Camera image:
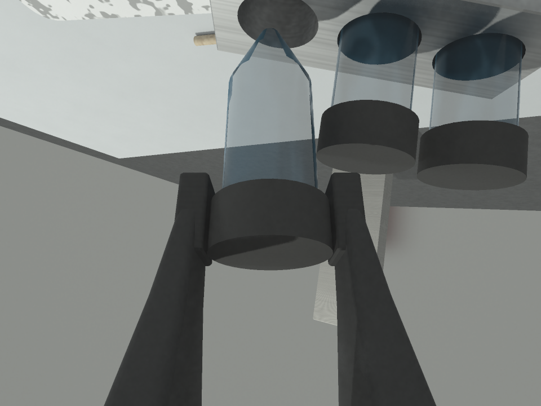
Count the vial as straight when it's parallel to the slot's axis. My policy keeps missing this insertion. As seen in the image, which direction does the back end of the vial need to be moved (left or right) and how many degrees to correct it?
Left, 7.0 degrees
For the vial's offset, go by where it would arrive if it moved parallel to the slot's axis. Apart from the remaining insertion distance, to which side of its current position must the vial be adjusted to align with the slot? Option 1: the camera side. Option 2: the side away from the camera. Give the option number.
1
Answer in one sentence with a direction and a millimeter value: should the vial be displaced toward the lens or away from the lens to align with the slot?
It should be displaced 1 mm toward the lens.
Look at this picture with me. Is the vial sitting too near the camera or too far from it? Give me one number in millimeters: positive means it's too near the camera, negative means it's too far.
-1 mm
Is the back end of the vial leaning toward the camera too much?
Yes
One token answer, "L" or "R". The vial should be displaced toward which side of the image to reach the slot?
R
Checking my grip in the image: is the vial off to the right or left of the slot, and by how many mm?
Left, 2 mm
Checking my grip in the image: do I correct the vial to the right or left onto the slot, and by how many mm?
Right, 2 mm
